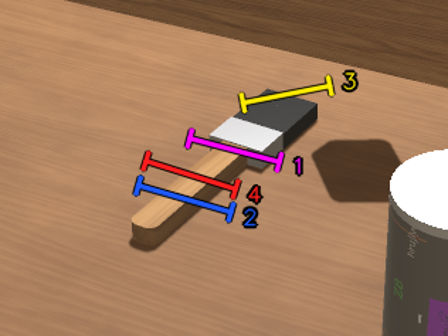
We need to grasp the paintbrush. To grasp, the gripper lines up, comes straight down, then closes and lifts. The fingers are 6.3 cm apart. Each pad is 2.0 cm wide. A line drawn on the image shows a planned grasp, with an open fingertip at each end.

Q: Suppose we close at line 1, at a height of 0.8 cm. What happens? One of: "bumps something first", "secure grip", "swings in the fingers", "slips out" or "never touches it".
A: secure grip
